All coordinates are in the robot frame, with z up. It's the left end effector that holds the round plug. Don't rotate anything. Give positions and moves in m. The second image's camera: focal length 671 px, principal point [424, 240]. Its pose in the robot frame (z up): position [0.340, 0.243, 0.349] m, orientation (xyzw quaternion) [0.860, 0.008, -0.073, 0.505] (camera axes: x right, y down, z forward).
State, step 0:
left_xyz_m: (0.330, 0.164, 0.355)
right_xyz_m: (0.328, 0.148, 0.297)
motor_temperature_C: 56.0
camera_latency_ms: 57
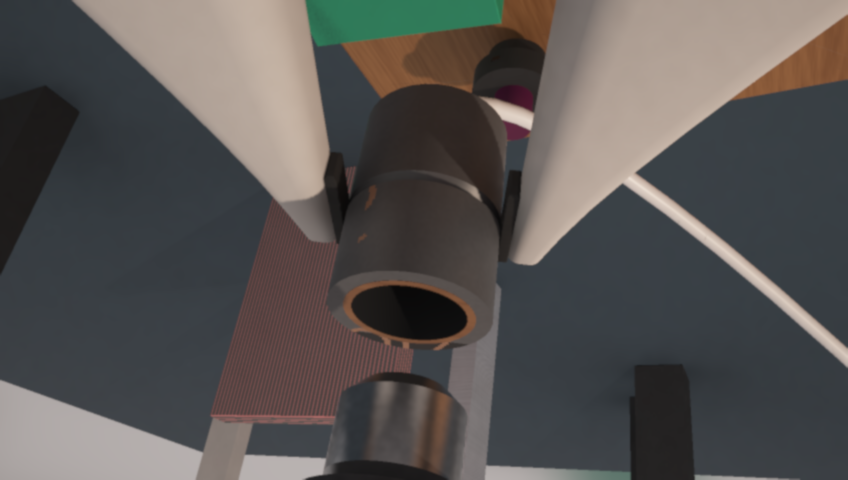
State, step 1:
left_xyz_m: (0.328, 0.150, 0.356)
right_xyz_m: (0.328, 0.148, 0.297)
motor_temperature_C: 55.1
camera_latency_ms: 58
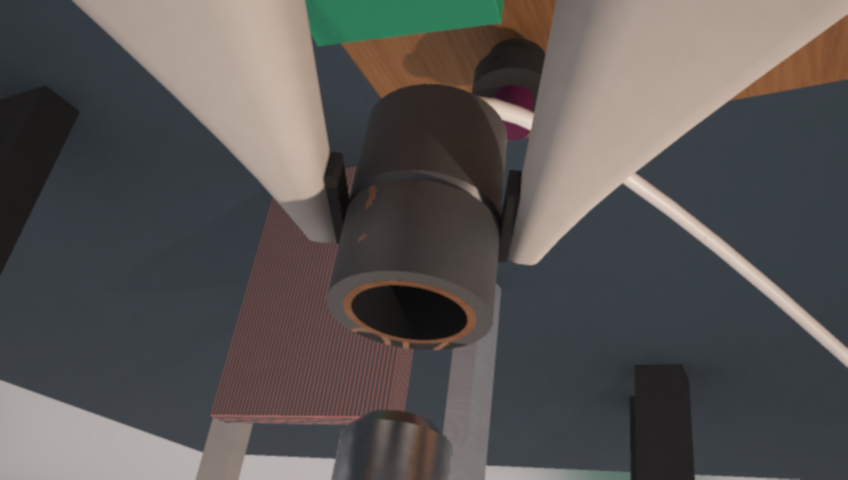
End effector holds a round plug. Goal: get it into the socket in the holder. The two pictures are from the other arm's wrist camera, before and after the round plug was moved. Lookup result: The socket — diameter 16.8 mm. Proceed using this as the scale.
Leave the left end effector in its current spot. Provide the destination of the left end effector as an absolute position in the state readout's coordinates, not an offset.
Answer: (0.328, 0.150, 0.356)
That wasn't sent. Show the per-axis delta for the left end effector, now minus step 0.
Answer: (-0.002, -0.014, 0.001)
